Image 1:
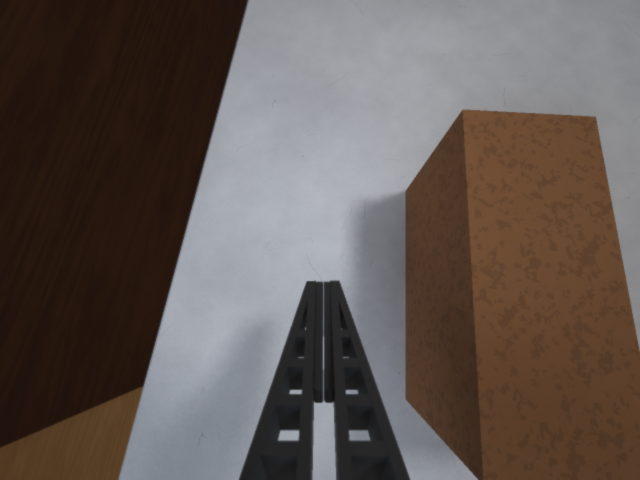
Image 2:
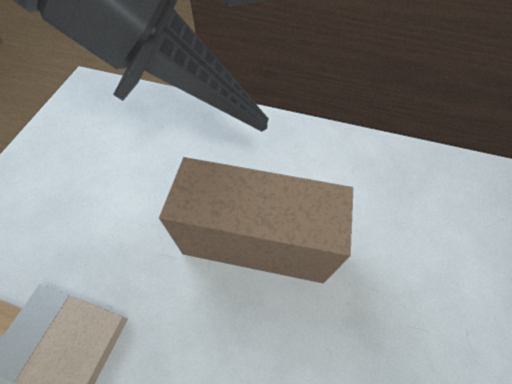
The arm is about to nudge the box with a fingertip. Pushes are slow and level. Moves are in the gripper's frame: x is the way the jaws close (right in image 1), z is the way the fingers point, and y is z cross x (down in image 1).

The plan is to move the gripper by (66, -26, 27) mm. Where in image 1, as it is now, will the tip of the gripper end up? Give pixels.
(499, 185)

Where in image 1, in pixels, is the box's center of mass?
(483, 283)

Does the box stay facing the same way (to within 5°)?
No
